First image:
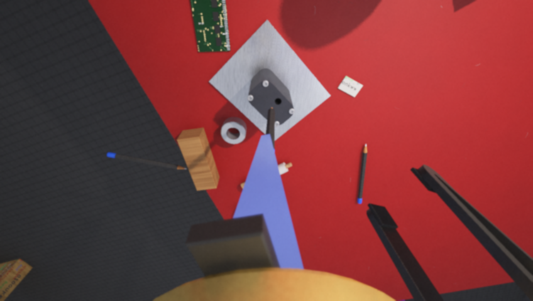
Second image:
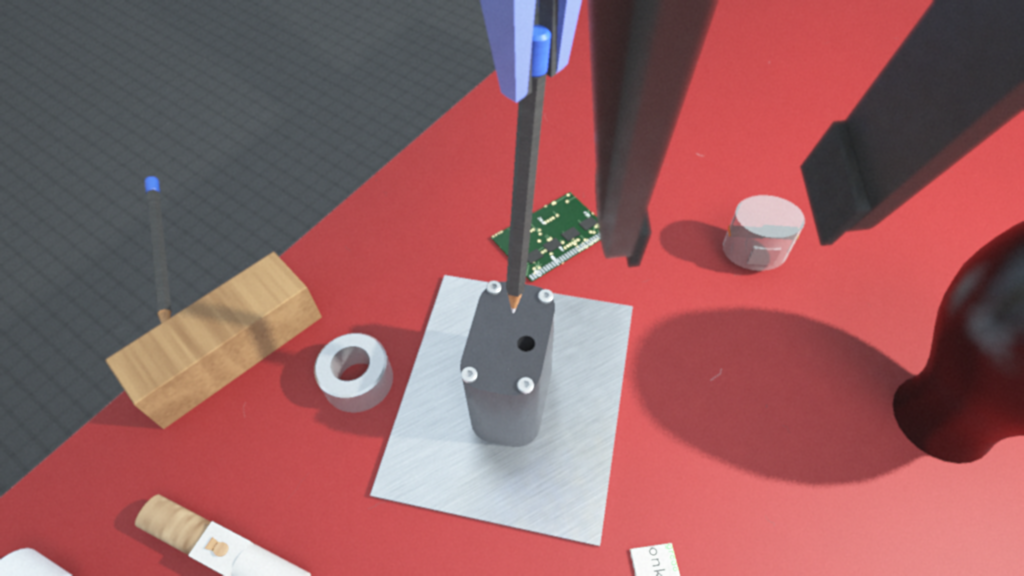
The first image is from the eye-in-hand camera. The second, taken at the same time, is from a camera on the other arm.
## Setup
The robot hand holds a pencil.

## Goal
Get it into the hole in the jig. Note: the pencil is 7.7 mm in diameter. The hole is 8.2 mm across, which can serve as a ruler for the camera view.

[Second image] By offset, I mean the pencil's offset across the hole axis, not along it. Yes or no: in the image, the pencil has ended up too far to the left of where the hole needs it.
Yes
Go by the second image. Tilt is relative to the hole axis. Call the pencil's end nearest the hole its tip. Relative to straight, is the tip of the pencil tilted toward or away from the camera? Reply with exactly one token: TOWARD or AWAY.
TOWARD
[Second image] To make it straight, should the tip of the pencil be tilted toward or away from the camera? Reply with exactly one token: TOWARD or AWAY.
AWAY
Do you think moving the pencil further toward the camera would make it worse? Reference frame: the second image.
No
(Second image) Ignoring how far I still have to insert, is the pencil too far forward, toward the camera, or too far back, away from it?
It's too far back.
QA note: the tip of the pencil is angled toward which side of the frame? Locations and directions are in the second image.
Left
